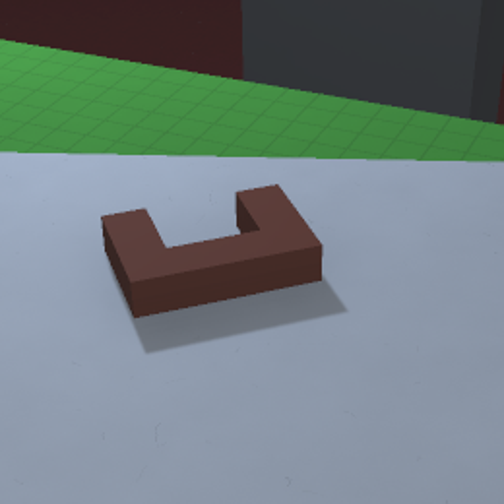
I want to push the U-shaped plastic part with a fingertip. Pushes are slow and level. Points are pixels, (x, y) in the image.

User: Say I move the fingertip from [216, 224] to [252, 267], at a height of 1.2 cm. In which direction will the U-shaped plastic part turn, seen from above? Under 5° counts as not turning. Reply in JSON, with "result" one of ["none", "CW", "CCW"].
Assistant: {"result": "CW"}
